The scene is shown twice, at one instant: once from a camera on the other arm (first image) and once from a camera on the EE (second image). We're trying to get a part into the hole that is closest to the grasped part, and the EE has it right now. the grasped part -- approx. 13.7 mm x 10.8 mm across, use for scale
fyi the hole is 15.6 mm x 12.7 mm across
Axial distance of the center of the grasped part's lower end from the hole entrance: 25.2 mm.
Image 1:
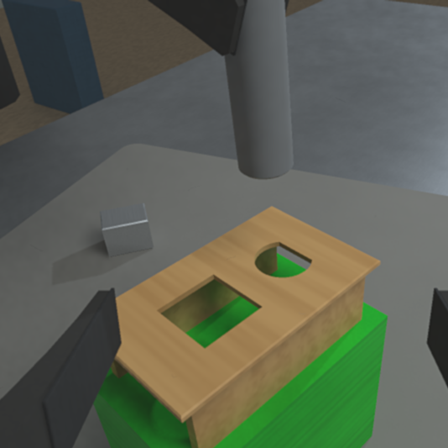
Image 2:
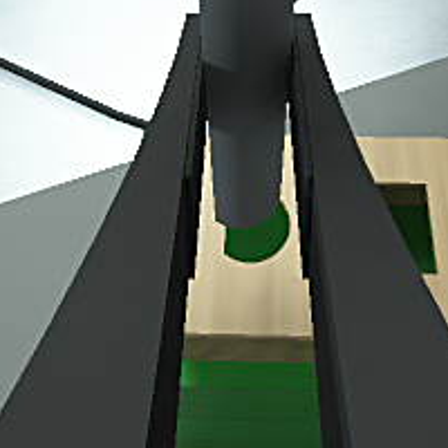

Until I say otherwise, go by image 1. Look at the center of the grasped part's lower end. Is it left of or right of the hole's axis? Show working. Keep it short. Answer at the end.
Tip at (266, 166), hole at (283, 258)
Gap along the axis ≈ 25.2 mm
Pushed straight in, it lands at (270, 248)
Its miss has a component of 12.3 px left
Scale that way ≈ 3.67 px/mm
Offset = 12.3 / 3.67 = 3.4 mm
So: left
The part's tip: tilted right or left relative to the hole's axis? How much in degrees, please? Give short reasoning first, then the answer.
Tip at (266, 166)
30 mm back along its center line: (254, 41)
If it were straight, that would be at (259, 41)
The difference has a component of 5.0 px left
At about 4.7 px/mm, that's 5.0 / 4.7 = 1.1 mm
Its upper end leans asin(1.1 / 30) = 2° that way, so its tip points right
So: 2° right
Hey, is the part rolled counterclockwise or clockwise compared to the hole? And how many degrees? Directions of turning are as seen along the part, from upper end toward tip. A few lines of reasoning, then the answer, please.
Across its tip, its midline runs from (253, 174) to (278, 159)
Matched to the hole, that would run from (252, 174) to (279, 159)
So it's rolled about 2° counterclockwise
So: 2° counterclockwise
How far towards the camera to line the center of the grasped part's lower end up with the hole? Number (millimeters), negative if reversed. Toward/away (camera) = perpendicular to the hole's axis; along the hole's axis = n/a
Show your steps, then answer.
Image 1: tip at (266, 166), hole at (283, 258)
Image 2: tip at (239, 190), hole at (250, 223)
Let g be the gap along the axis, d the offset away from image 1's camera, and s the offset to the right in image 1
s ≈ -3.3 mm
In image 1 it looks 22.8 mm out along the axis: 0.78 g + 0.62 d + 0.01 s = 22.8
In image 2 it looks 5.3 mm out along the axis: 0.42 g - 0.6 d + 0.68 s = 5.3
Solving: g = 25.2 mm, d = 5.1 mm
So: +5.1
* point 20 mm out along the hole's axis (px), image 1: (280, 195)
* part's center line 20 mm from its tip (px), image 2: (238, 129)
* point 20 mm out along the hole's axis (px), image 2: (248, 173)
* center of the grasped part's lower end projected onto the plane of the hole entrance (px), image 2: (243, 253)
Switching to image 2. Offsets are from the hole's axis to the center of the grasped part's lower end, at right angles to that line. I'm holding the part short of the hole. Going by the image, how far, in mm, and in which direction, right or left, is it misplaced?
1.6 mm, left
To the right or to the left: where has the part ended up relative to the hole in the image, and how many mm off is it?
To the left, 1.6 mm
